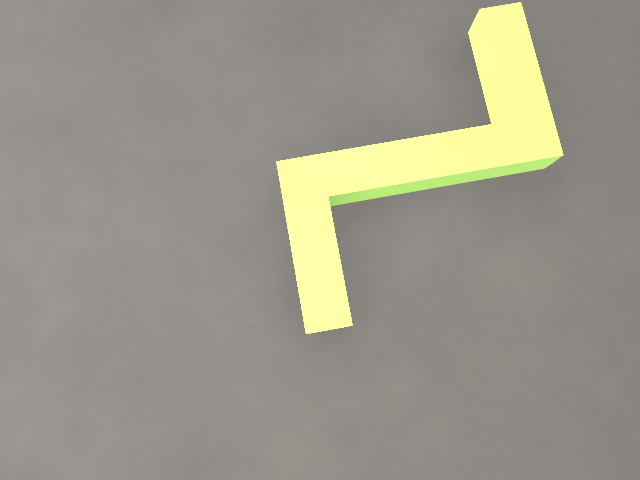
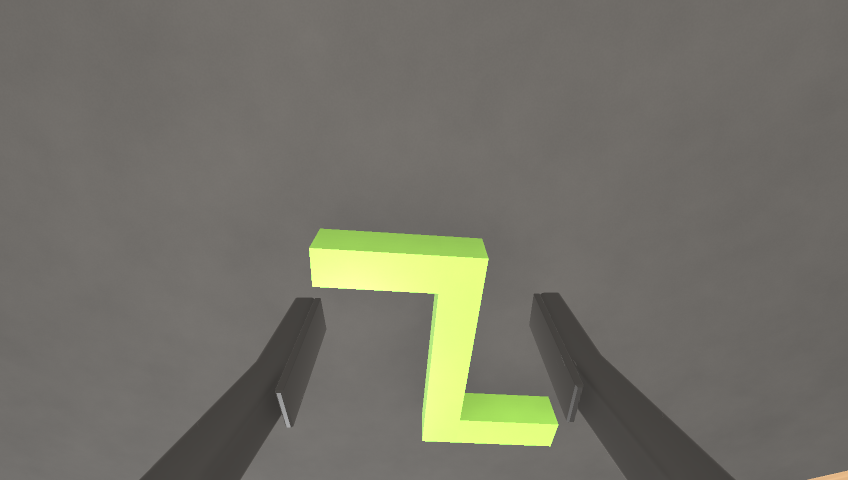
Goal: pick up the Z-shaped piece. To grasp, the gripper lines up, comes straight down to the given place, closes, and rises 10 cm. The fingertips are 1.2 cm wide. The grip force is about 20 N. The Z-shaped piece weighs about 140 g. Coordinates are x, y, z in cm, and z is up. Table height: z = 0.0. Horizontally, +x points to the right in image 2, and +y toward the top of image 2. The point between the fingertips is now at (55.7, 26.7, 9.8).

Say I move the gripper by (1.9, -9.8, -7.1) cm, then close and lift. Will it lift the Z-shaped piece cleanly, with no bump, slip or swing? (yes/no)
no

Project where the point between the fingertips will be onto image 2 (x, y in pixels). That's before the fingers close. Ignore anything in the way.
(457, 365)

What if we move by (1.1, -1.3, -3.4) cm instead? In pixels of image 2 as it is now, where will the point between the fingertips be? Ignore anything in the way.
(452, 283)

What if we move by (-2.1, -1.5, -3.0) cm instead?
(373, 293)
